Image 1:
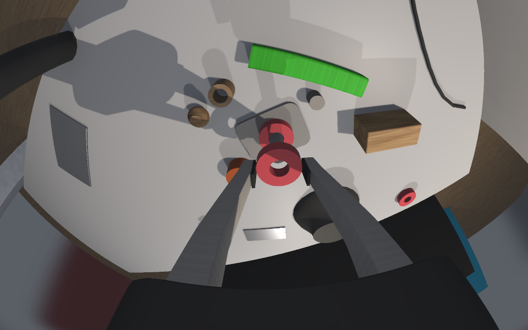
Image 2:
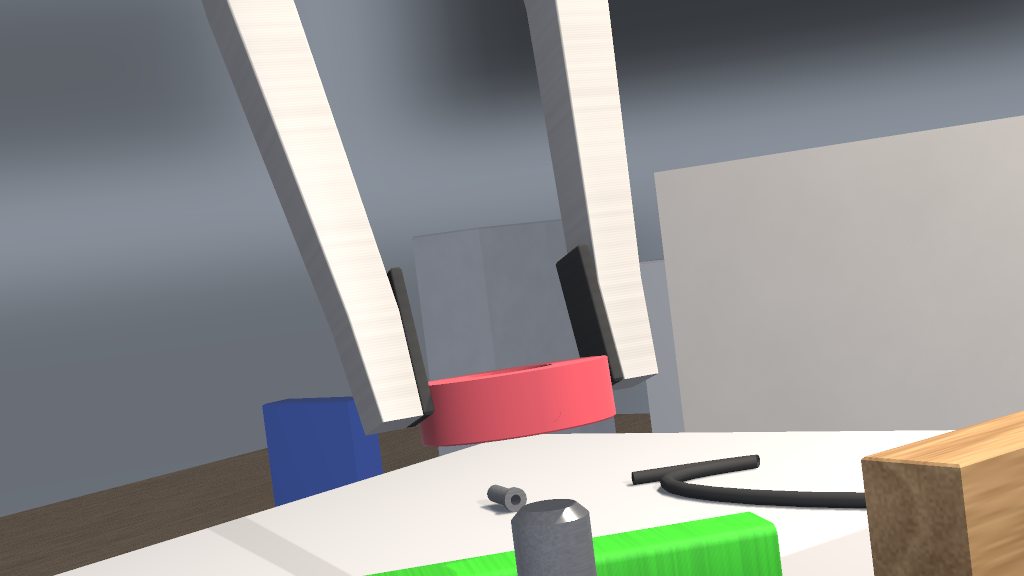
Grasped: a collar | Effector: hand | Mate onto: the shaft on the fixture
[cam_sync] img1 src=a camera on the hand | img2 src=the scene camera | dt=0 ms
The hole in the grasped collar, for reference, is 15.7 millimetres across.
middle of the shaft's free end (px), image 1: (278, 158)
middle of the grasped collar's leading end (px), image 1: (278, 160)
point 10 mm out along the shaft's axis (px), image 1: (278, 165)
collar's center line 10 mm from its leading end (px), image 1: (279, 168)
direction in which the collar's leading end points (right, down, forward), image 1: [0.01, -0.56, 0.83]
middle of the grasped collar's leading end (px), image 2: (519, 429)
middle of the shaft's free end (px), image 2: (548, 505)
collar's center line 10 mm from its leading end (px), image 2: (510, 375)
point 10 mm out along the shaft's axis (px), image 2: (541, 449)
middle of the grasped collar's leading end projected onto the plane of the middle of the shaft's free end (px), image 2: (527, 500)
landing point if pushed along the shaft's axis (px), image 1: (277, 151)
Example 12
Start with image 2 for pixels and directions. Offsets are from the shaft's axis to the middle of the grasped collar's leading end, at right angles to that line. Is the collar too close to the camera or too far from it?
Too far
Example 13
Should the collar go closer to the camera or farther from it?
Closer
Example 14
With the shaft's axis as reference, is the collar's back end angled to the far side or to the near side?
far side
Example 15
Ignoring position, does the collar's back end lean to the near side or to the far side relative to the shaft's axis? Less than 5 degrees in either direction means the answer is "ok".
ok
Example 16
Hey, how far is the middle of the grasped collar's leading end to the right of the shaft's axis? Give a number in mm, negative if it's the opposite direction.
-4
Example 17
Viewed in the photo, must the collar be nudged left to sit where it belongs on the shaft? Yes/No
No
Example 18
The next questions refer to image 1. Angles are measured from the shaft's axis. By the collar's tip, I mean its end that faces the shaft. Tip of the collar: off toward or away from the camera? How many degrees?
Away, 4°
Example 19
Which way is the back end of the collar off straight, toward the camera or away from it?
Toward the camera, by 4°.
